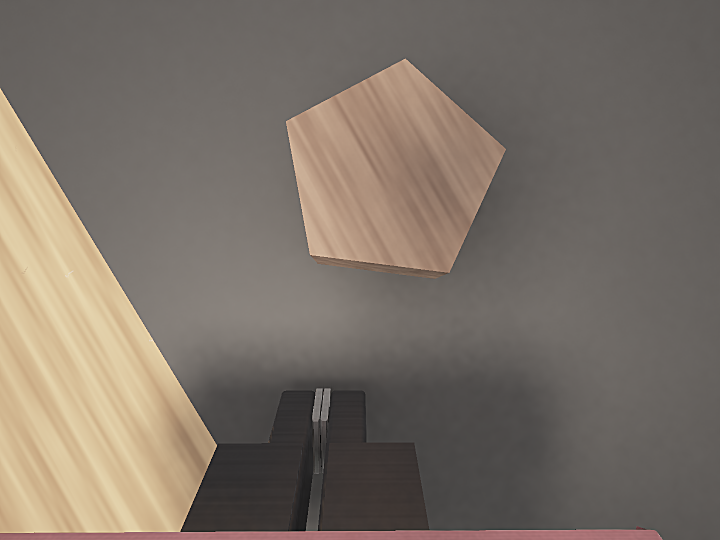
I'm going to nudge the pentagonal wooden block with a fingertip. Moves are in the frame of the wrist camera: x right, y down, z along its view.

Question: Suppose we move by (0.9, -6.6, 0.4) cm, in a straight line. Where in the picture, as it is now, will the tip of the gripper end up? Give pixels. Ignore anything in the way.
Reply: (357, 186)

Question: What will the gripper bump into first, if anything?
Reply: The pentagonal wooden block
